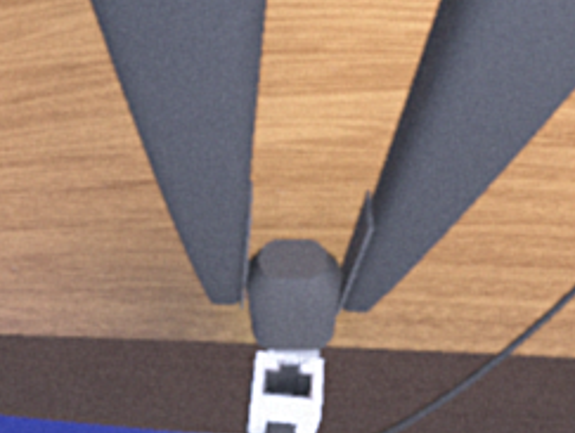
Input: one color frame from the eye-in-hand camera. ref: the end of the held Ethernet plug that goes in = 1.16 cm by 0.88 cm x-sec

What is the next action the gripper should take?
Swing the held Ethernet plug's tail end 5° right and 7° farther from the camera, pivoting on its leading end. Roll it 4° clockwise, as seen from its tail end. Move the held Ethernet plug 5.1 mm closer to the camera. Then slide it straight in.

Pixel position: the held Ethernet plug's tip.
(293, 351)

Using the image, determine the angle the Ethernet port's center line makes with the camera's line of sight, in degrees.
27

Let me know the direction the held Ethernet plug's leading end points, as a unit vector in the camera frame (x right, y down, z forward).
[0.03, 0.38, 0.92]

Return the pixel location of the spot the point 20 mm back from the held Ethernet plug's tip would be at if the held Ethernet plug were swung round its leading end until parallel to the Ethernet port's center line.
(302, 306)

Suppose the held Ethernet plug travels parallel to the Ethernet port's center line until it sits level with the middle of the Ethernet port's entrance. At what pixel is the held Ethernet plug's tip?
(290, 365)
